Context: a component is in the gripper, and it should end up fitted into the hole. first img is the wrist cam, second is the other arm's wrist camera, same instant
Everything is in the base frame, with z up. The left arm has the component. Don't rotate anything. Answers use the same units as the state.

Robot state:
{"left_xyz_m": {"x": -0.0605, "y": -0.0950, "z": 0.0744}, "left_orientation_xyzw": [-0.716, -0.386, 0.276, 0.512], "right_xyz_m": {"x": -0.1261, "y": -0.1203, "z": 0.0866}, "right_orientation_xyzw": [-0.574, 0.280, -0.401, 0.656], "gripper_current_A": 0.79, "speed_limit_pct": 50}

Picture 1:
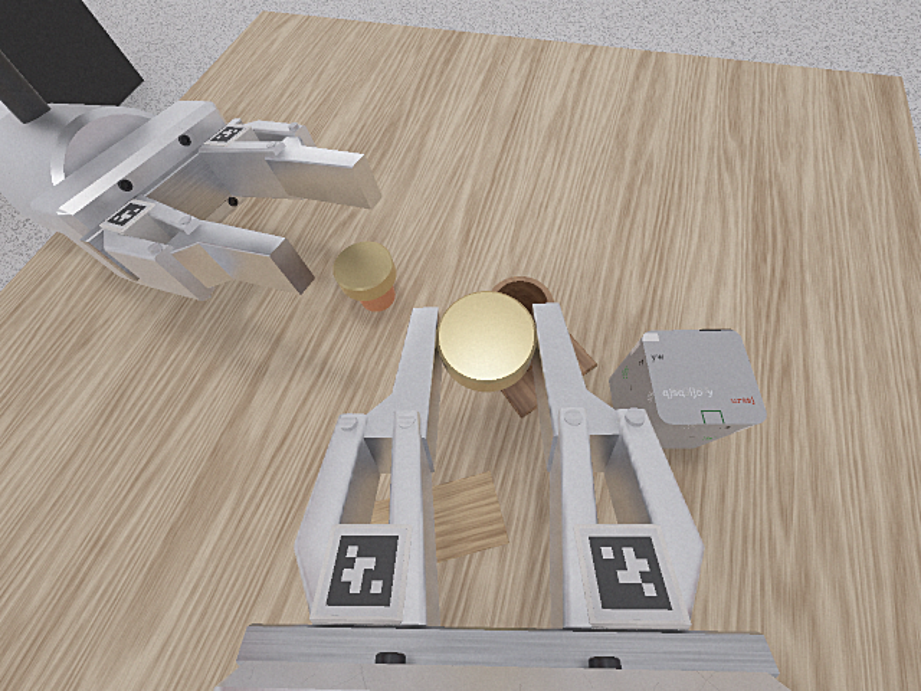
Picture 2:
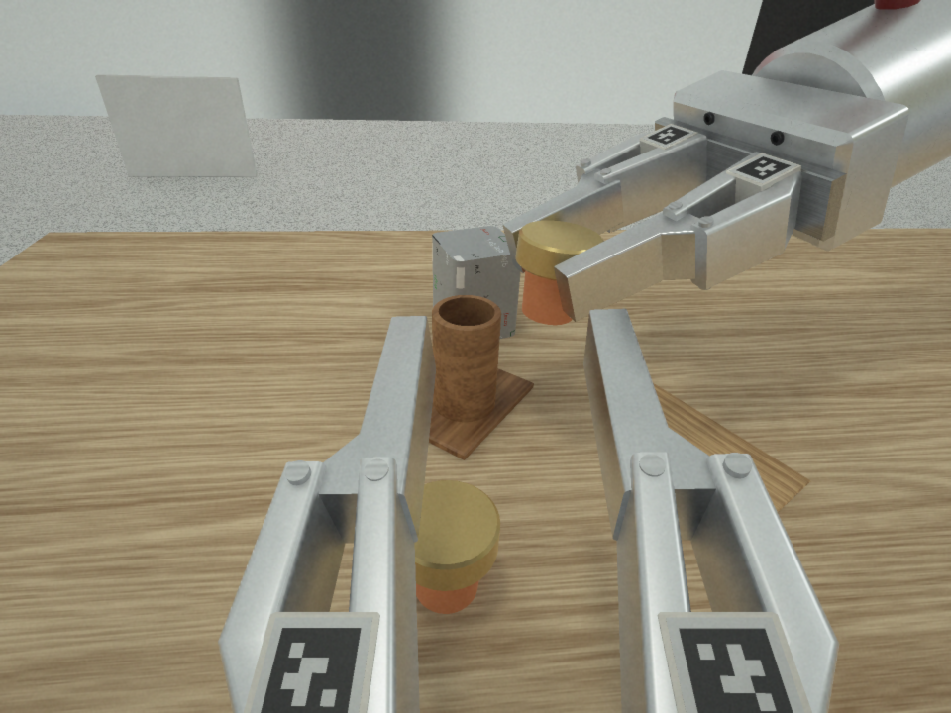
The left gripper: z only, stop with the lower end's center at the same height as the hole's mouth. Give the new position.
{"x": -0.0605, "y": -0.0950, "z": 0.0722}
